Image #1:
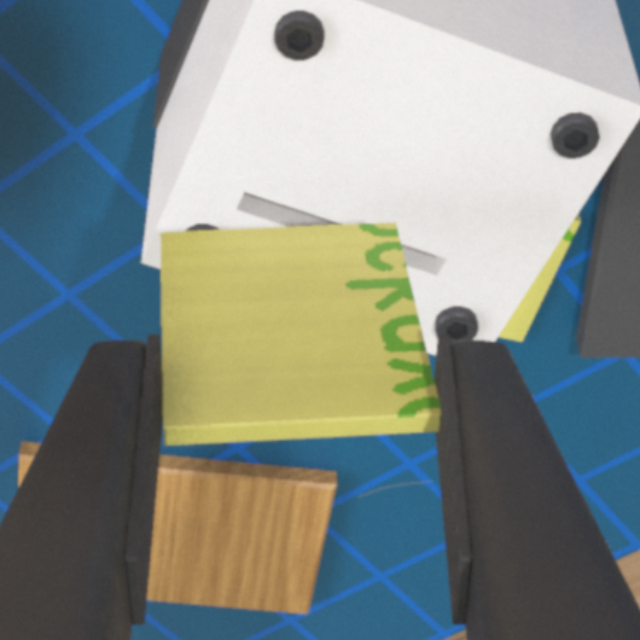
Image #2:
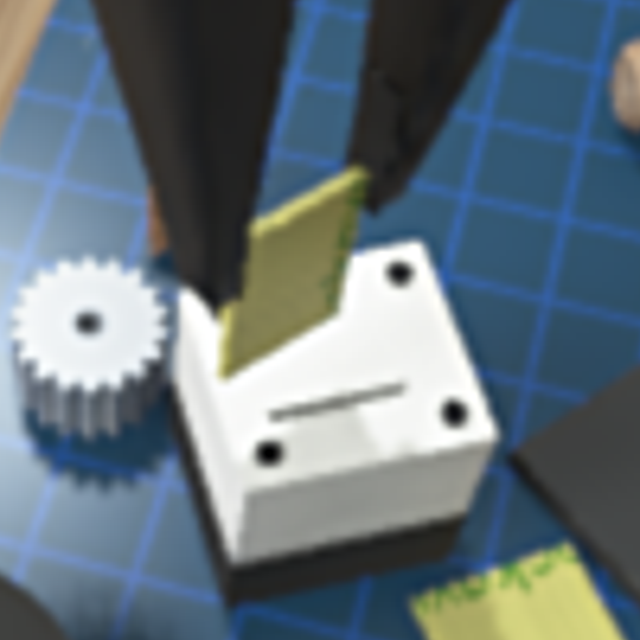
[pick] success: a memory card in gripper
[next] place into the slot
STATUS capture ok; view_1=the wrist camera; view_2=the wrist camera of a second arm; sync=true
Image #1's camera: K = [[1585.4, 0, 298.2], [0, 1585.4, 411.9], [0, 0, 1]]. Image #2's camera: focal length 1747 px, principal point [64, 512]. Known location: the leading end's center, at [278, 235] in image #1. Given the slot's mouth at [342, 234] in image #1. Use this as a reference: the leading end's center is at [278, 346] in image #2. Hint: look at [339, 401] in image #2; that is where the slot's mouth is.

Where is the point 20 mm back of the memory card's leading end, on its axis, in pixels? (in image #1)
[293, 349]
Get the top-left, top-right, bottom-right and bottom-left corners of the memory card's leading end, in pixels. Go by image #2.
[214, 376], [332, 308], [340, 316], [223, 385]
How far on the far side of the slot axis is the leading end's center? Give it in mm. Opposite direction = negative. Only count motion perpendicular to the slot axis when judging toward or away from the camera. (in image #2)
0.6
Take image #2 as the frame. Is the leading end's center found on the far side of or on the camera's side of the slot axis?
Far side
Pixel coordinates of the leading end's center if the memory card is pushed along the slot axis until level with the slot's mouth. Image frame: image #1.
[279, 167]
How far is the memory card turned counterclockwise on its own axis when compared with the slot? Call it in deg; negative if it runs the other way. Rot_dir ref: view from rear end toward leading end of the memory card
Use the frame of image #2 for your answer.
22
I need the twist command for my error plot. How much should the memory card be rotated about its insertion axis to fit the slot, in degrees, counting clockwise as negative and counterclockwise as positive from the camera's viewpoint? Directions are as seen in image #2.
-22°
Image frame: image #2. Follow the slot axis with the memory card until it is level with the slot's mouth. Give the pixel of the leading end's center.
[271, 385]
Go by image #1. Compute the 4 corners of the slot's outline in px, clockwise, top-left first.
[244, 191], [447, 258], [437, 276], [235, 209]
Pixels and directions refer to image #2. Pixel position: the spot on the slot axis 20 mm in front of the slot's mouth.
[355, 335]
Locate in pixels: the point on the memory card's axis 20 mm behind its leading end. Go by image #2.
[291, 261]
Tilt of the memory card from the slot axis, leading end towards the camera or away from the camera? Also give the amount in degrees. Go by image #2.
7° towards
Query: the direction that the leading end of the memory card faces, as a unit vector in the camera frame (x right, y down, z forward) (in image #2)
[0.01, 0.56, 0.83]
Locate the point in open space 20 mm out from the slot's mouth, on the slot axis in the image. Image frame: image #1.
[346, 352]
